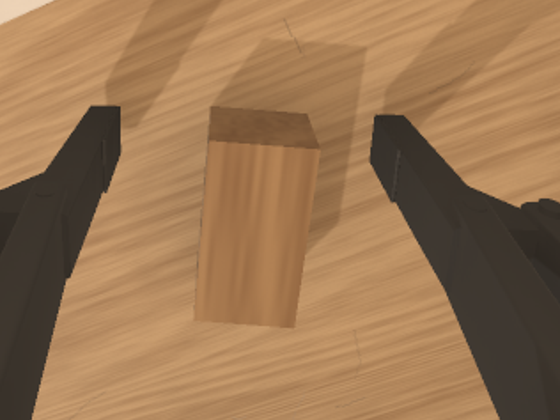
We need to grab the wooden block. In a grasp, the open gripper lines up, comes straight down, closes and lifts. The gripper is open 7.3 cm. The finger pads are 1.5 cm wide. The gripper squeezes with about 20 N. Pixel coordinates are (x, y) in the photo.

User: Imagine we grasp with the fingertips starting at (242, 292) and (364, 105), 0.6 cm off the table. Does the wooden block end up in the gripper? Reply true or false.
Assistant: false
